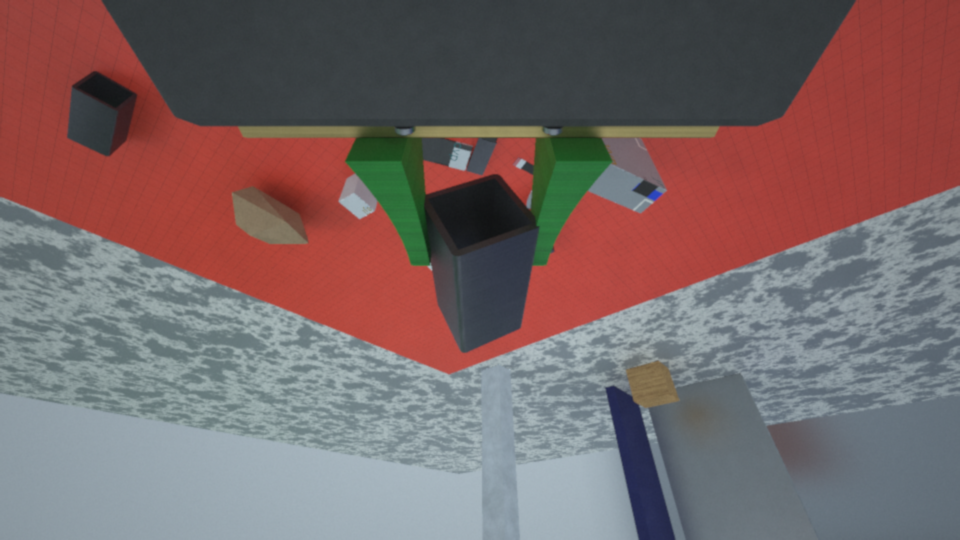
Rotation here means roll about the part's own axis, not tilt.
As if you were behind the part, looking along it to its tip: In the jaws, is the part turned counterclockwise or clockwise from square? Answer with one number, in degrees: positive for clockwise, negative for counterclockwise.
-25.8
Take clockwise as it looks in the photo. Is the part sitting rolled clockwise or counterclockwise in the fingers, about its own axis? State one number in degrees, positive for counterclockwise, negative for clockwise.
25.8
